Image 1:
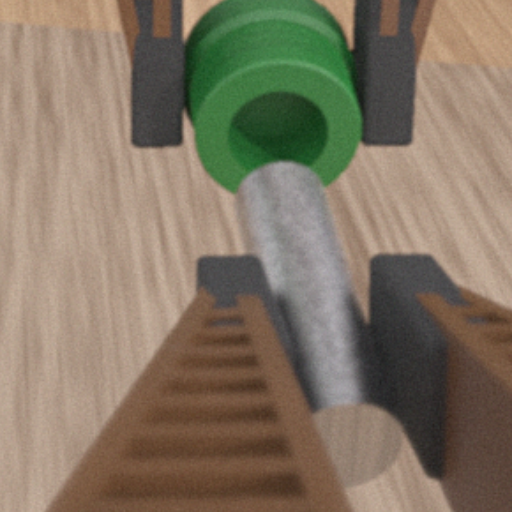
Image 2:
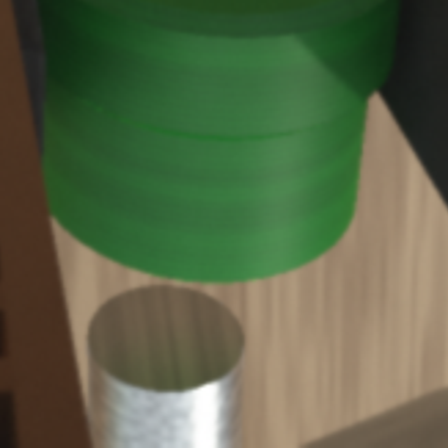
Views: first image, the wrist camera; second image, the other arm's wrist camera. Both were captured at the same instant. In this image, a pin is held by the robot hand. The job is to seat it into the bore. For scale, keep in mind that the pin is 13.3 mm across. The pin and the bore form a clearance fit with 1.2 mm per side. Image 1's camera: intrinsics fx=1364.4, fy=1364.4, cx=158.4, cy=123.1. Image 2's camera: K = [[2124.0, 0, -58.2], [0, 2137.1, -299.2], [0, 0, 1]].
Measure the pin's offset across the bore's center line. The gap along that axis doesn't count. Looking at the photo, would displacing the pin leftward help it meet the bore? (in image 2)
No
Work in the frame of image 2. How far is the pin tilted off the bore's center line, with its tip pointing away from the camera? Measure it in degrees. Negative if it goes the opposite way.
-1
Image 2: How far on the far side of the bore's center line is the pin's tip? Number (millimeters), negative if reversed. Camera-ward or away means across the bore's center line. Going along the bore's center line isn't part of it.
0.9
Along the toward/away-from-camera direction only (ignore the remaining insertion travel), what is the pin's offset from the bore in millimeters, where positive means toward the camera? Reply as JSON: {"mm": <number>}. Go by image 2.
{"mm": -0.9}
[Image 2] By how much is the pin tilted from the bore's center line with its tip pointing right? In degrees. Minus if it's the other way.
-3
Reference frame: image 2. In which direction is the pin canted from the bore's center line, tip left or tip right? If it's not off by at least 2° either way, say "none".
left
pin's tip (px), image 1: (279,201)
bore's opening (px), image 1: (278,135)
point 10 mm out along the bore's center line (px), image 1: (284,170)
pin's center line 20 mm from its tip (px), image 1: (302,287)
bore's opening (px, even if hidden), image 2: (194,182)
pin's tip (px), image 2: (165,337)
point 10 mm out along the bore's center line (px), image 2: (186,282)
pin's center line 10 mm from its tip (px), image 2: (164,428)
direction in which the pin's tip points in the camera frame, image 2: [-0.04, -0.91, -0.41]
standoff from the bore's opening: 16.6 mm
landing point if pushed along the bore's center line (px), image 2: (177,174)
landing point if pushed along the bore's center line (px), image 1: (269,141)
